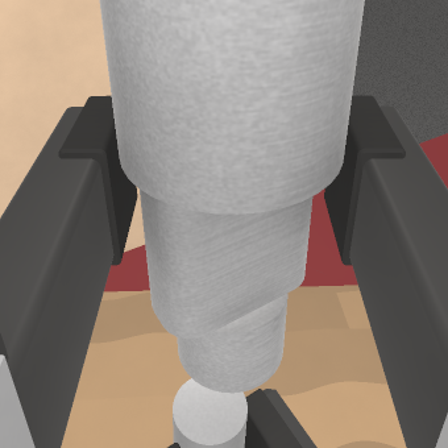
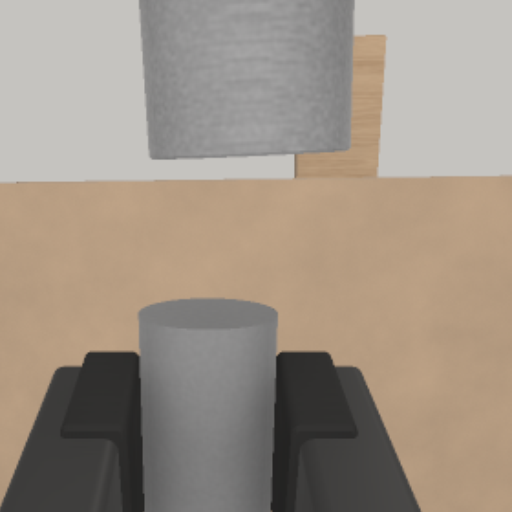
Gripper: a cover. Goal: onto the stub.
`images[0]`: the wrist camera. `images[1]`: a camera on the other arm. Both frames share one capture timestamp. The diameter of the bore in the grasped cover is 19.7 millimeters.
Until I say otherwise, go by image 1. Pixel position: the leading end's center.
(230, 344)

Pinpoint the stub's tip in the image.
(210, 407)

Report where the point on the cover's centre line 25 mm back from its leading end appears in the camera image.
(230, 263)

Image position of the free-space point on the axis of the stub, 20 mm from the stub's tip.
(212, 351)

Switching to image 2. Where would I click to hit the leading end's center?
(248, 154)

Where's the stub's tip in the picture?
(208, 312)

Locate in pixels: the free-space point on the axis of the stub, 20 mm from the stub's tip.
(208, 149)

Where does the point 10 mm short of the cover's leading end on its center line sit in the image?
(247, 63)

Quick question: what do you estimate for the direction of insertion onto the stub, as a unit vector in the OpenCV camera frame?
[0.00, 0.94, 0.34]

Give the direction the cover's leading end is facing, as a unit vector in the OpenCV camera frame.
[0.04, 0.94, 0.34]

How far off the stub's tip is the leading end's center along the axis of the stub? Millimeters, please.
19.4 mm

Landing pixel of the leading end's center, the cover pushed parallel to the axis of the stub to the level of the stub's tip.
(245, 313)

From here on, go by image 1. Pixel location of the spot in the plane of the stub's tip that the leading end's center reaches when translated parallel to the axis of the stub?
(227, 397)

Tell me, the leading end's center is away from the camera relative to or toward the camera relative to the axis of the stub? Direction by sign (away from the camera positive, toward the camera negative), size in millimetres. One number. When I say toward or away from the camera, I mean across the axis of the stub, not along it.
+2.6

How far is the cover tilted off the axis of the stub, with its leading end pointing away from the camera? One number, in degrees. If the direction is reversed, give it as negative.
+1

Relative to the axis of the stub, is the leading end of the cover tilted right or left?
right

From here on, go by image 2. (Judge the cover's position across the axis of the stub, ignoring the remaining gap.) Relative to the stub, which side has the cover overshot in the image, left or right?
Right

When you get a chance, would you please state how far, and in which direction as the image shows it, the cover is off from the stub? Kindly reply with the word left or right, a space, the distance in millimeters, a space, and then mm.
right 4.9 mm
